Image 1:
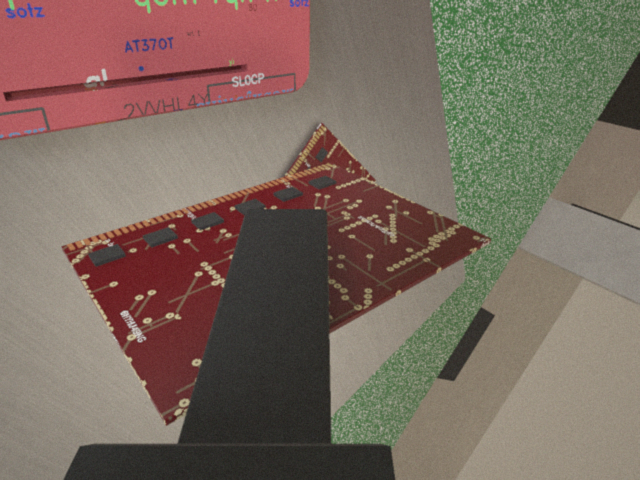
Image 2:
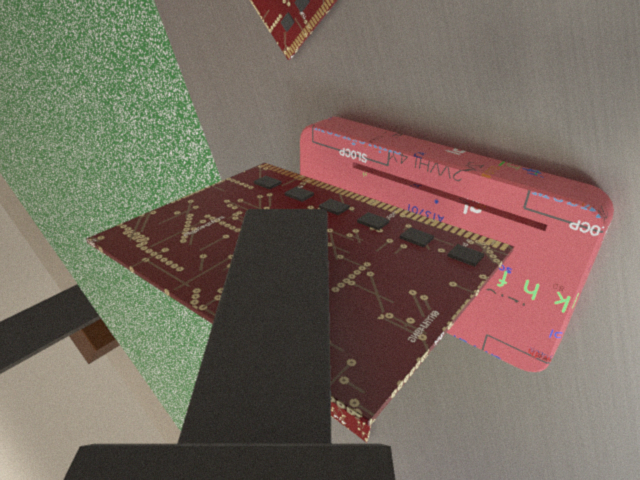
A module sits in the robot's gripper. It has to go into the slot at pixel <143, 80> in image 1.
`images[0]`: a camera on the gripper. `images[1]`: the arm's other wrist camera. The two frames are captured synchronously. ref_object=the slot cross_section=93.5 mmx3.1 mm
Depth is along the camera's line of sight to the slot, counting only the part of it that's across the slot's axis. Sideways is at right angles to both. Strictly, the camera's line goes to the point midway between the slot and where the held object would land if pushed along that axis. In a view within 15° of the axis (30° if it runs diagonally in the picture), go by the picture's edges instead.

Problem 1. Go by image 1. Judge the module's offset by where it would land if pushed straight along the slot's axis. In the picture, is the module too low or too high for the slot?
It's too low in the picture.
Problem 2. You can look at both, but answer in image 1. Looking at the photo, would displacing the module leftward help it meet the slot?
No
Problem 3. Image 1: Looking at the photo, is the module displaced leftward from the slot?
Yes
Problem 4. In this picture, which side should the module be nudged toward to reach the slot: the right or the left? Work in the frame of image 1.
It should be nudged toward the right.
